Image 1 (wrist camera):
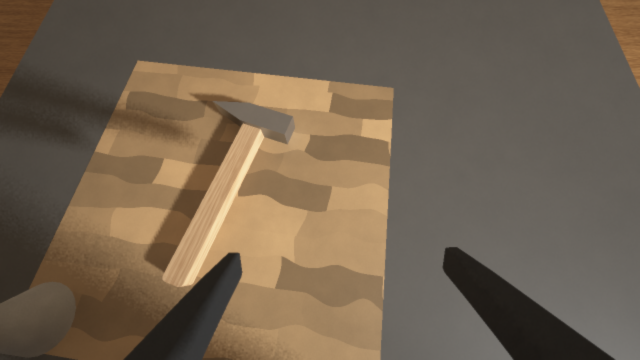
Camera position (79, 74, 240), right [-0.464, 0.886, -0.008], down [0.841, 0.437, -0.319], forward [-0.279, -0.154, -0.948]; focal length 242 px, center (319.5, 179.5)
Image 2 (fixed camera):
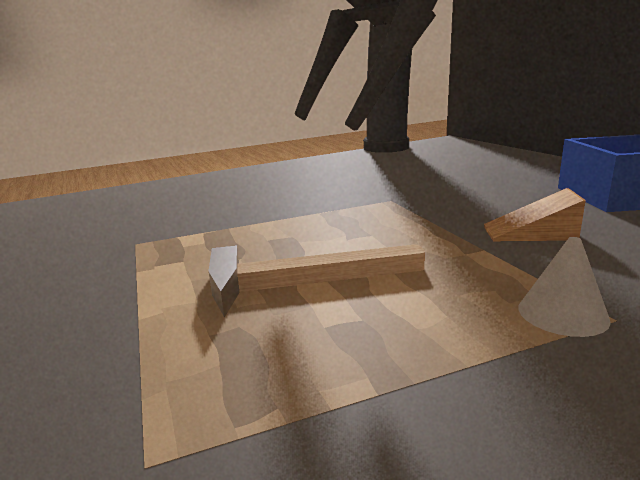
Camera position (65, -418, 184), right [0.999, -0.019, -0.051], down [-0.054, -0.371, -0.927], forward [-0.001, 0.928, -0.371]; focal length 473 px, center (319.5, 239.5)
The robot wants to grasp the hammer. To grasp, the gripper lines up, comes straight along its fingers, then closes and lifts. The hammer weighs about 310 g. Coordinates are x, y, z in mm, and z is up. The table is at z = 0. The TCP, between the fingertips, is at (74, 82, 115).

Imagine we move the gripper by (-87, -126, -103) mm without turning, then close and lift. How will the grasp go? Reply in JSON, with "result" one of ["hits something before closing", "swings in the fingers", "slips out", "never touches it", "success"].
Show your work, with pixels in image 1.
Open fingertips: (218, 128) and (311, 126)
Their height above the table: 13 mm
Way in: clear.
The fingers overlap it by 16 mm from their tips.
Width at the pads: 57 mm
Once gripped, the pads press on it about 20° from head-on.
Weight: about 310 g
Center of mass: (256, 129)
The pads can hold that.
Answer: {"result": "success"}

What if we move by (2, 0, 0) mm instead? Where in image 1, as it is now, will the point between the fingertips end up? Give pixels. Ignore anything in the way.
(340, 263)

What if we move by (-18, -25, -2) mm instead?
(315, 206)
